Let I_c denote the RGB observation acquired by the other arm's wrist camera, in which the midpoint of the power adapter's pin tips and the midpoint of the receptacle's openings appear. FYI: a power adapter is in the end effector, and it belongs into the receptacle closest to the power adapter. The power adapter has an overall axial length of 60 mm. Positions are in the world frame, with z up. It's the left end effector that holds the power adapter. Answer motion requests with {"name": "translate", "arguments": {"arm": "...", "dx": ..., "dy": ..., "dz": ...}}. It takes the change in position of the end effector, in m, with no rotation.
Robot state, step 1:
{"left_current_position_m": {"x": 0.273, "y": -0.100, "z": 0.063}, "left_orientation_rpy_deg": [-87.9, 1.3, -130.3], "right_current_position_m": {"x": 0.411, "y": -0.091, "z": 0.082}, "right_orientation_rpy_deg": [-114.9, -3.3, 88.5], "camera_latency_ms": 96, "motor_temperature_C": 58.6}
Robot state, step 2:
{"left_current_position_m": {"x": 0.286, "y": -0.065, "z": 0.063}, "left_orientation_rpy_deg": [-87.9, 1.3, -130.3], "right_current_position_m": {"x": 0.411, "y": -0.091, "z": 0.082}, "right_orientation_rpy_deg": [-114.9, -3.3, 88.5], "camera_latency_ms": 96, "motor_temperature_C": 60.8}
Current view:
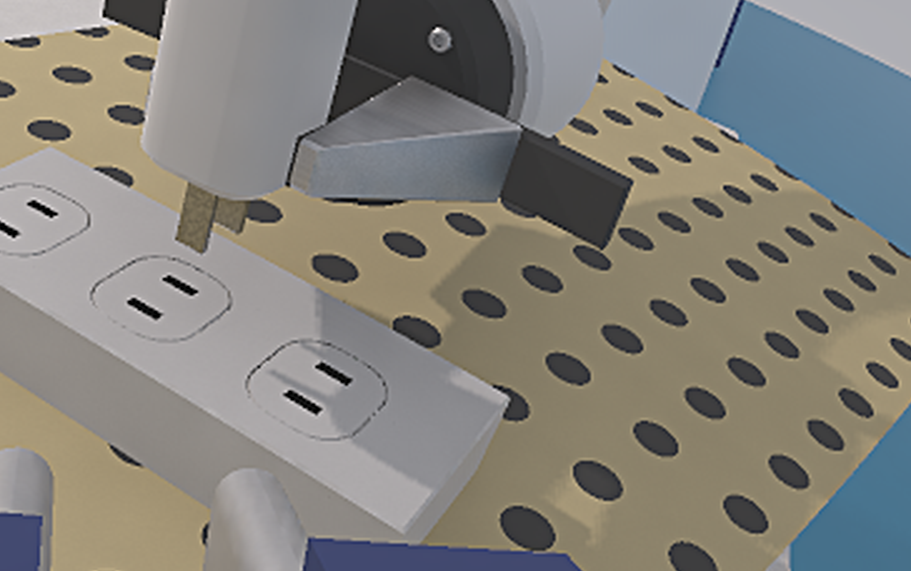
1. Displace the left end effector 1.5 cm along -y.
{"name": "translate", "arguments": {"arm": "left", "dx": 0.000, "dy": -0.015, "dz": 0.000}}

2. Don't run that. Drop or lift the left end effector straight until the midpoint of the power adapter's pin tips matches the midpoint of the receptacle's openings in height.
{"name": "translate", "arguments": {"arm": "left", "dx": 0.000, "dy": 0.000, "dz": -0.018}}

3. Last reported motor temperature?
60.8 C

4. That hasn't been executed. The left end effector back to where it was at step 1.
{"name": "translate", "arguments": {"arm": "left", "dx": -0.013, "dy": -0.035, "dz": 0.000}}
